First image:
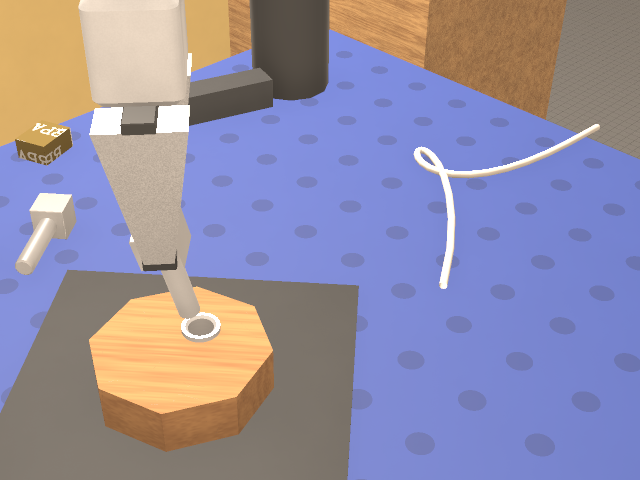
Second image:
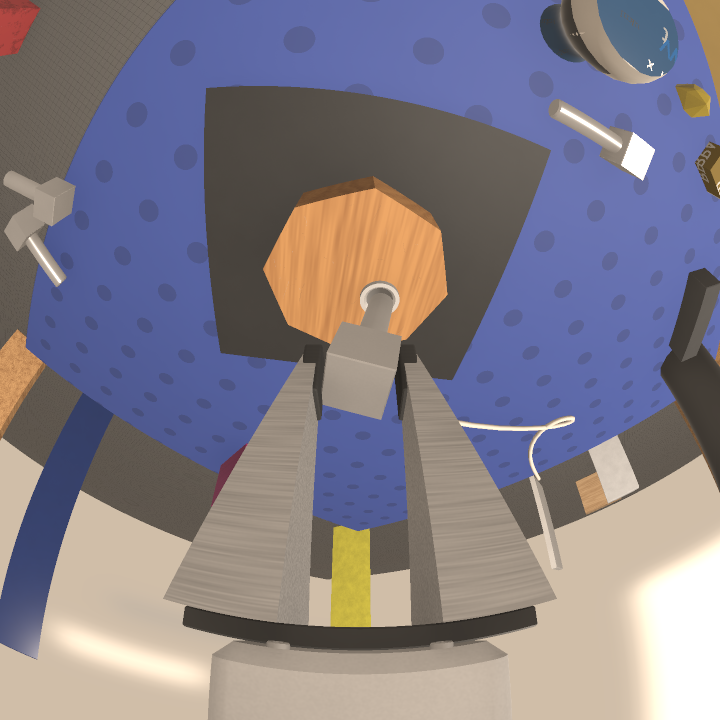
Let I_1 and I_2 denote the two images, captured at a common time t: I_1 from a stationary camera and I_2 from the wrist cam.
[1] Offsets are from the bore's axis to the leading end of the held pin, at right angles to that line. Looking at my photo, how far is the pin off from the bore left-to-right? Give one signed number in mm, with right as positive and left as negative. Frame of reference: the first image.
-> -6 mm
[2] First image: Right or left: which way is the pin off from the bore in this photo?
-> It's off to the left.
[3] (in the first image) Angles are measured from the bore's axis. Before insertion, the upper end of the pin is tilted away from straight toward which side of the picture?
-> Left
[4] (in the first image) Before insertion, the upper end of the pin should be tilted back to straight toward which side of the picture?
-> Right
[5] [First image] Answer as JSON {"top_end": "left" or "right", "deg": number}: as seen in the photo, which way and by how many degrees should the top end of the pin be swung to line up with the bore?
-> {"top_end": "right", "deg": 11}
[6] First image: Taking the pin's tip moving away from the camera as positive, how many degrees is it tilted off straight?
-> 10°
